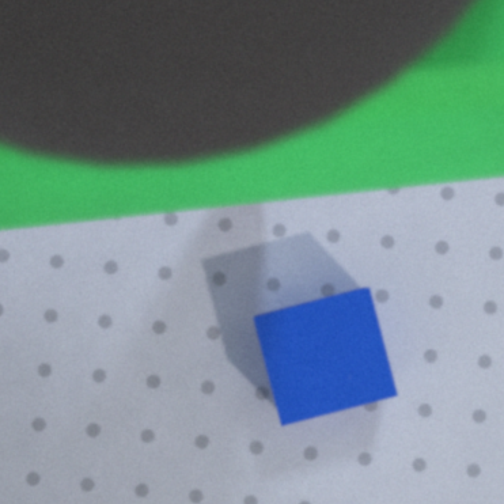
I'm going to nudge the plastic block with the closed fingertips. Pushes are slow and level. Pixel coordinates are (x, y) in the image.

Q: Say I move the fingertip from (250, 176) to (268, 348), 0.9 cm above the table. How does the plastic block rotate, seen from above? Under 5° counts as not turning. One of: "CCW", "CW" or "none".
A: CCW
